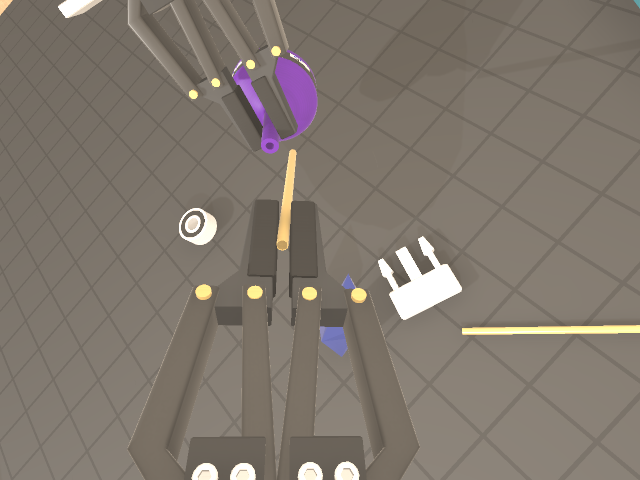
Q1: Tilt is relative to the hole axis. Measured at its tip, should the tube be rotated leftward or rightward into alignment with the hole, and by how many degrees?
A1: Leftward, 3°

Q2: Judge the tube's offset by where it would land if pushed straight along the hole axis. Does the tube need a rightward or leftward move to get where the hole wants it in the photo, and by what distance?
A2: Leftward, 13.2 mm

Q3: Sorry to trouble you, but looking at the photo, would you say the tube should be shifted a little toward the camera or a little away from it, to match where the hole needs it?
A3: toward

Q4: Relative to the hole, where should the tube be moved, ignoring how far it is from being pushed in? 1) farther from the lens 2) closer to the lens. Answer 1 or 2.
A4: 2

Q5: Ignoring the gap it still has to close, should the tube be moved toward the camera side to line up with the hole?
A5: Yes

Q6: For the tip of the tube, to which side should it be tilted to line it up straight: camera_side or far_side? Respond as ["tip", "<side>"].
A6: ["tip", "camera_side"]

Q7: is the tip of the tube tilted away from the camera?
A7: yes

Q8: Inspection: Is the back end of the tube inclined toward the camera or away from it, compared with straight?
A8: The back end is inclined 19° toward the camera.
